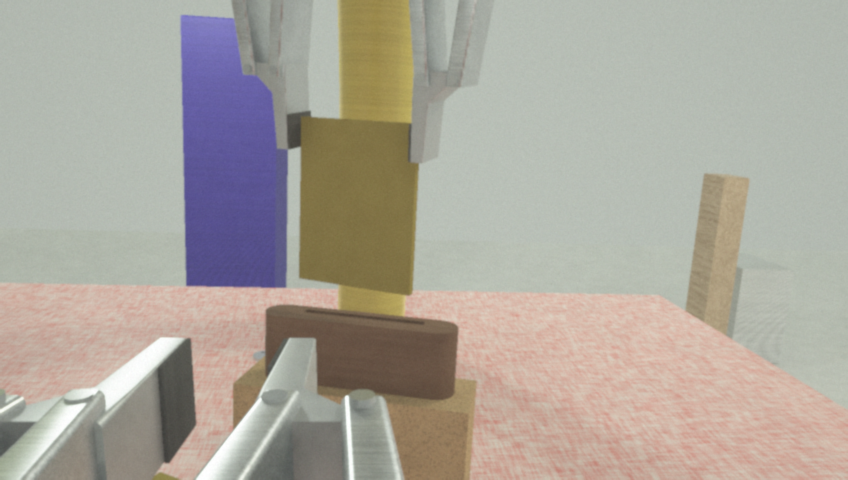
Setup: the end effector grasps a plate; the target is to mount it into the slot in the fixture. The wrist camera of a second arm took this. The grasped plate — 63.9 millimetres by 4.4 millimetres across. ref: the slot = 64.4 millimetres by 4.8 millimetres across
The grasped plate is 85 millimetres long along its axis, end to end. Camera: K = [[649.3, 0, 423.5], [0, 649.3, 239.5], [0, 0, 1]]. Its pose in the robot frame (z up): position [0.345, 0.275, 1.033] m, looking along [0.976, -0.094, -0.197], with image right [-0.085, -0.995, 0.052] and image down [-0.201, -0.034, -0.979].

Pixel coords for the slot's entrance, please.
(363, 316)
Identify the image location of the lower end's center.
(354, 286)
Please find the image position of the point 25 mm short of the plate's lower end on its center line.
(355, 238)
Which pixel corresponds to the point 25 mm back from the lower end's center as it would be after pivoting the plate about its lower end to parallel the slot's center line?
(355, 238)
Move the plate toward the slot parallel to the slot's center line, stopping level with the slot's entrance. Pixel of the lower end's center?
(353, 315)
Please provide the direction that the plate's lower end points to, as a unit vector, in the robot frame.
[0.00, 0.00, -1.00]
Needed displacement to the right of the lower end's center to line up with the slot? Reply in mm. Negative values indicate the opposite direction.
+5.6
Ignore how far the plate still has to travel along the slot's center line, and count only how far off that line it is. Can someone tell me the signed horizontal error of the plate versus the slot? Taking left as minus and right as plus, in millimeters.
-5.6 mm
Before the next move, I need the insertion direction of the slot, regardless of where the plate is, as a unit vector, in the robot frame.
[0.00, 0.00, -1.00]
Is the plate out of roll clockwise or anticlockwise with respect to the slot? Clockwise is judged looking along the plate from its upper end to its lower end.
Clockwise
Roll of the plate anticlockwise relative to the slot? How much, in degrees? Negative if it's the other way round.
-11
